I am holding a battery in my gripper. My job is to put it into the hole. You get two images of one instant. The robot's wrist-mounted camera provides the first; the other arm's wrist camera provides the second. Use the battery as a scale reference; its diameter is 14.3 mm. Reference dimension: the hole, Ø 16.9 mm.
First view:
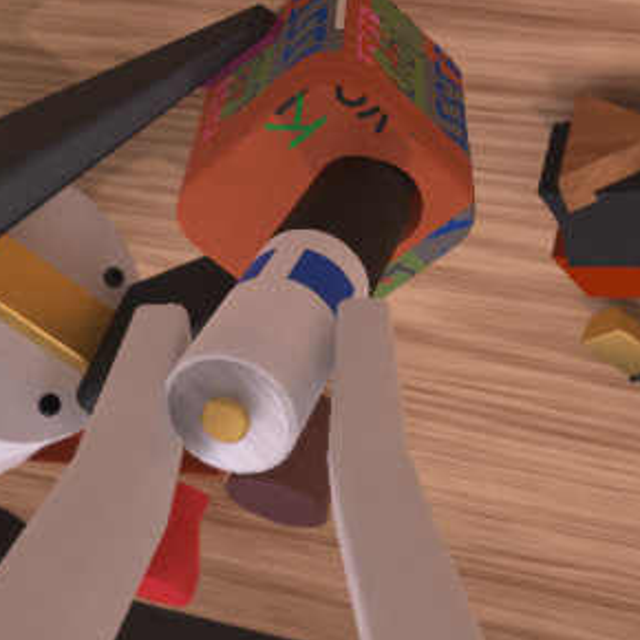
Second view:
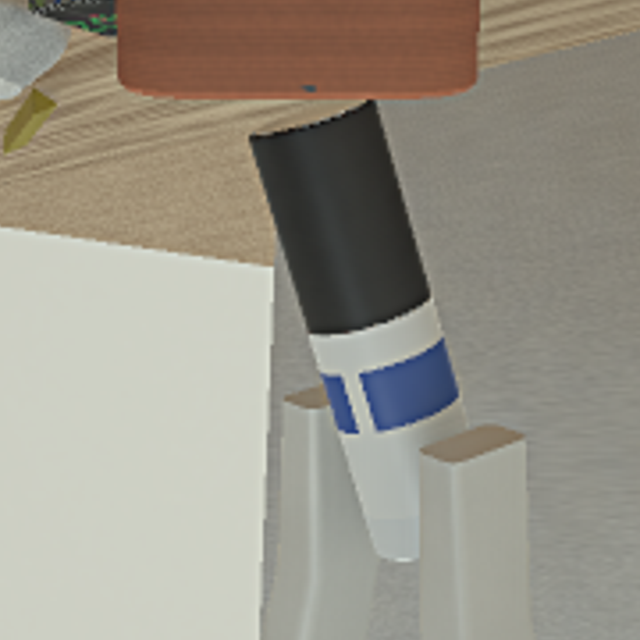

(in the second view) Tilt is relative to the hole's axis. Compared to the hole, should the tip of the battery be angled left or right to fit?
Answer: Right.

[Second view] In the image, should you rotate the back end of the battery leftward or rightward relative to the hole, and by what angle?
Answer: Leftward, 17°

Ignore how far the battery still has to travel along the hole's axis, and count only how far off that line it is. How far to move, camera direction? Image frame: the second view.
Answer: 3.4 mm toward the camera.

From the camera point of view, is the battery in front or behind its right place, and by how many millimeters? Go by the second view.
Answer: Behind, 3.4 mm

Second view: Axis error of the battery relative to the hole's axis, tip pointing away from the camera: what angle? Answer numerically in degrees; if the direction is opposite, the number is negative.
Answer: +3

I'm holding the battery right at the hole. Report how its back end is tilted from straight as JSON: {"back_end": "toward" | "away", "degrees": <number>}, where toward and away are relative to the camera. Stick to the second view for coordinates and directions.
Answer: {"back_end": "toward", "degrees": 3}

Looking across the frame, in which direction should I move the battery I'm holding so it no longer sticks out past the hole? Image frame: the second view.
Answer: To the left.

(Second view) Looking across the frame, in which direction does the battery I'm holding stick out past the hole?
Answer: To the right.
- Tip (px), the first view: (361, 202)
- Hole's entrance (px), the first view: (364, 206)
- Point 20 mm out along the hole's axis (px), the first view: (361, 298)
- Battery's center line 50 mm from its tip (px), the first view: (227, 416)
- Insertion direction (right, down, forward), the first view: [0.01, -0.55, 0.83]
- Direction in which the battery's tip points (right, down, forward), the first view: [0.25, -0.38, 0.89]
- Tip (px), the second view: (310, 115)
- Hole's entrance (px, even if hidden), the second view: (272, 62)
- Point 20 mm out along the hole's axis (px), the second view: (273, 249)
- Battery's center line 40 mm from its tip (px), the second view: (411, 455)
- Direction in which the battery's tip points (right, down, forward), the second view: [-0.29, -0.92, -0.26]
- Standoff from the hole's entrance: 6.1 mm
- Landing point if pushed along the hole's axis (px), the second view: (310, 57)
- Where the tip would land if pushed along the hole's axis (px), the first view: (362, 176)
